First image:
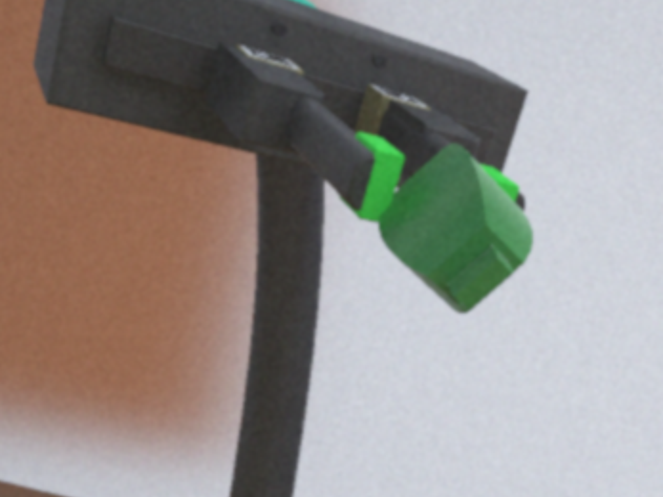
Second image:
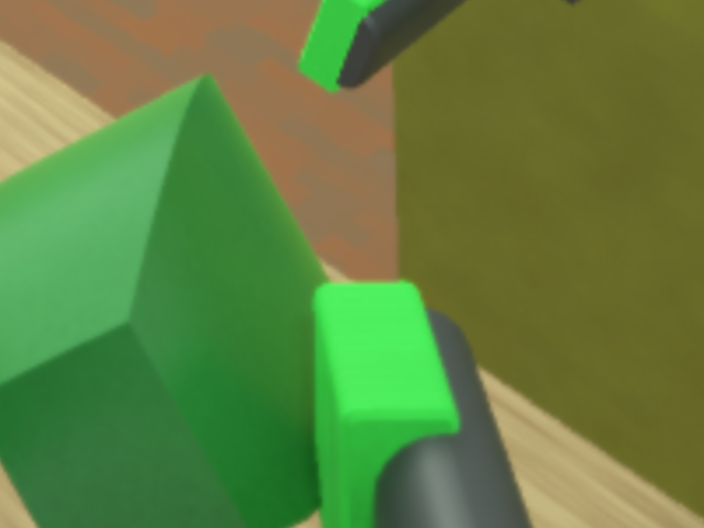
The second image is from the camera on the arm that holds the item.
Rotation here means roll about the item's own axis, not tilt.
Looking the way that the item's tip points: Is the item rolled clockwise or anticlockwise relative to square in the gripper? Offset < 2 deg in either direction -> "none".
anticlockwise

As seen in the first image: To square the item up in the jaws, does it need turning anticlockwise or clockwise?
anticlockwise

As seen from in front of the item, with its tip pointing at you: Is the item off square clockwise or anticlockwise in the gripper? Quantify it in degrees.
29 deg clockwise
